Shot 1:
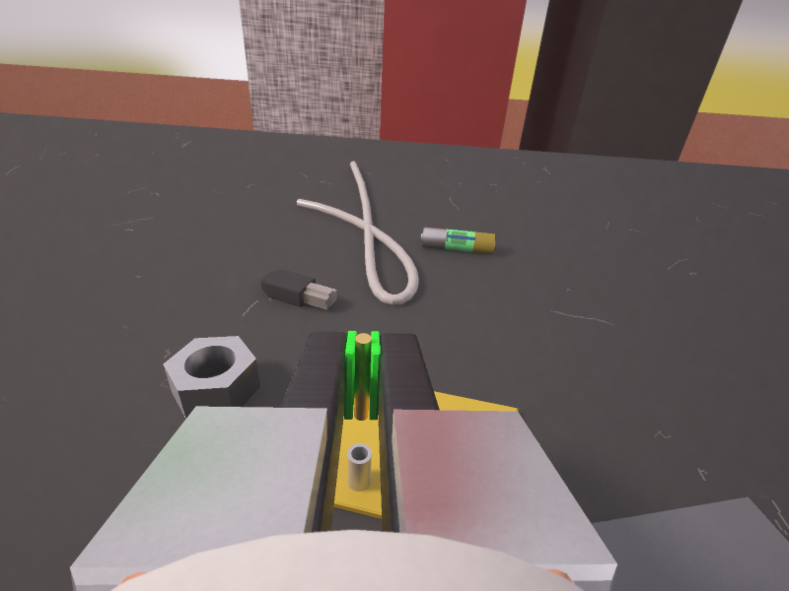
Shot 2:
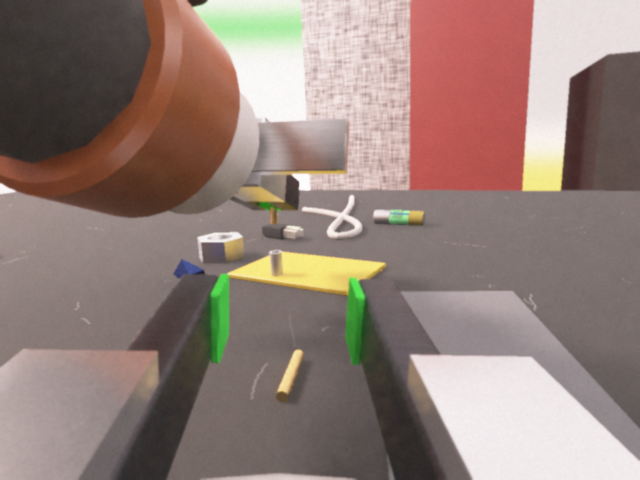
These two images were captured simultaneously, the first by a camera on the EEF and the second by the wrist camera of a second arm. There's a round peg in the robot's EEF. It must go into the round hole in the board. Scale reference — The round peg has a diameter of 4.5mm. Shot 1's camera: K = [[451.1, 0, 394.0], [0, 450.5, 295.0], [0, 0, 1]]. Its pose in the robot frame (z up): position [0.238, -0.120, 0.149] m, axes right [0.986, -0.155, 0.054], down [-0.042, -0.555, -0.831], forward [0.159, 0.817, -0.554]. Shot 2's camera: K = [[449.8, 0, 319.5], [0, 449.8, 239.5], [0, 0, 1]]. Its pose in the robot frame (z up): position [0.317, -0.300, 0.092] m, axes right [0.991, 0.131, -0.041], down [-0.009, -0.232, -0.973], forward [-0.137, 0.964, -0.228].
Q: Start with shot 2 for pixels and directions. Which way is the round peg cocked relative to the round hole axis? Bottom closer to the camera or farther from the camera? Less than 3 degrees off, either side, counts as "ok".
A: ok

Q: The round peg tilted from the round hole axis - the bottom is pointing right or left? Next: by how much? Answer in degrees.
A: 0 degrees
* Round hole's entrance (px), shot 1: (359, 453)
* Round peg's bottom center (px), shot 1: (361, 415)
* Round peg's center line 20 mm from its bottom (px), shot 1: (362, 368)
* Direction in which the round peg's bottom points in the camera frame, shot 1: [-0.06, 0.83, 0.55]
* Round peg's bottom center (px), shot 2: (274, 223)
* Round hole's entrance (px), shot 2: (275, 252)
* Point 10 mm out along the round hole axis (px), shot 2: (274, 237)
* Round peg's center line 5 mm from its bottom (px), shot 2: (273, 215)
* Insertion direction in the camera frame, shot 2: [0.04, 0.97, 0.23]
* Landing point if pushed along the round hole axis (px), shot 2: (276, 252)
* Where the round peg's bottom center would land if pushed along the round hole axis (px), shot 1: (360, 453)
